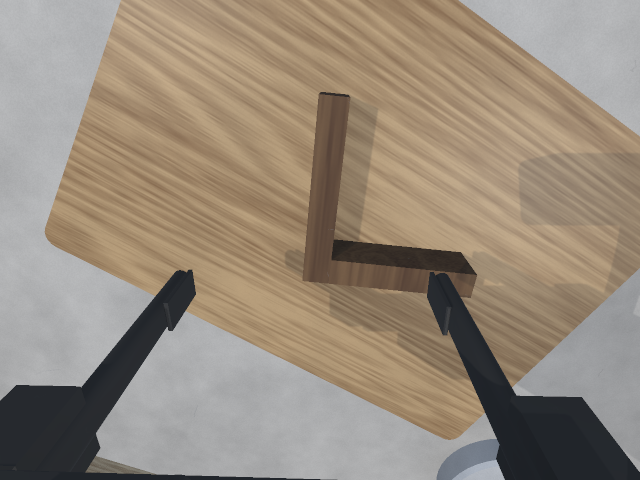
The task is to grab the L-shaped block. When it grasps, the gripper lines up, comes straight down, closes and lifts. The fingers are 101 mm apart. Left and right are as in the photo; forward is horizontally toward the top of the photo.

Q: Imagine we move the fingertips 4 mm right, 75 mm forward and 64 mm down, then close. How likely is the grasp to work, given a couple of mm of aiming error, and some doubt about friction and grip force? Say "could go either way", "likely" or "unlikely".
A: likely
